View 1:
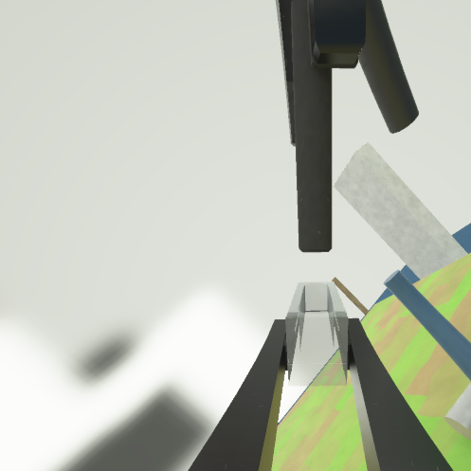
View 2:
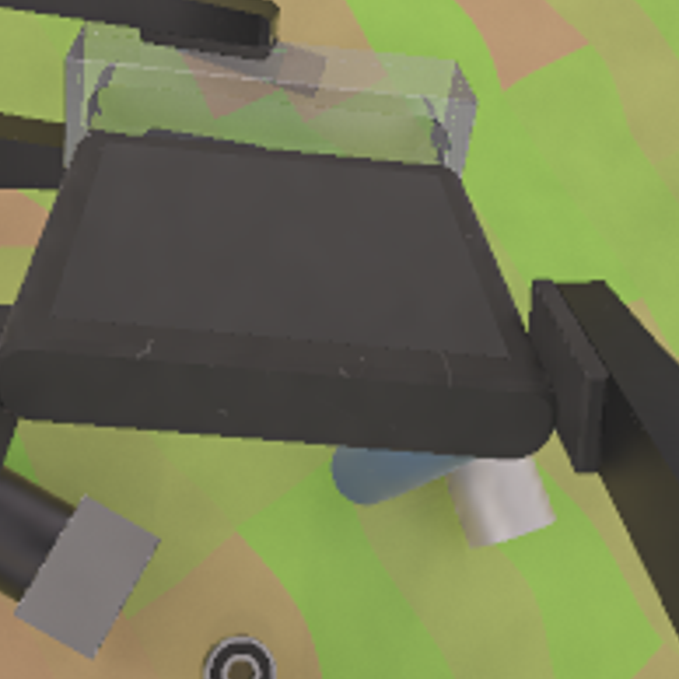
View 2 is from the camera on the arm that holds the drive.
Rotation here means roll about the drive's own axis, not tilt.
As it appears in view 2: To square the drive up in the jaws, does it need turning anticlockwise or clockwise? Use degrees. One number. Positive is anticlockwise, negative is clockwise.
9
